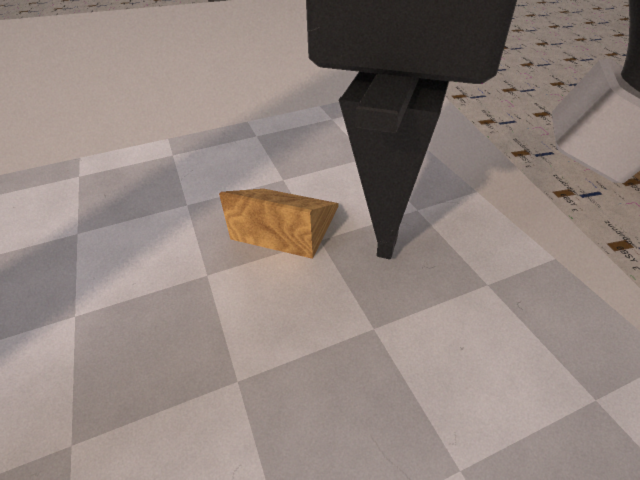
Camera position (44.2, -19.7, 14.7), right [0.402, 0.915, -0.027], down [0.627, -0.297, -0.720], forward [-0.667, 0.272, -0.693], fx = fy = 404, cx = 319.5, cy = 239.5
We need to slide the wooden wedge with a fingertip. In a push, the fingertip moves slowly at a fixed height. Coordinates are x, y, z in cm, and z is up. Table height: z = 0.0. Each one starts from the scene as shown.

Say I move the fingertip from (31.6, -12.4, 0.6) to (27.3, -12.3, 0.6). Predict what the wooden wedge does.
It slides, and turns counterclockwise by about 25° (seen from above).

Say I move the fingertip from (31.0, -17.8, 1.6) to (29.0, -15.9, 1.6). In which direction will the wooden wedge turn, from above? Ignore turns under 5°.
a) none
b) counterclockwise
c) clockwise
a

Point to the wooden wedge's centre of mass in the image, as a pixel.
(280, 214)
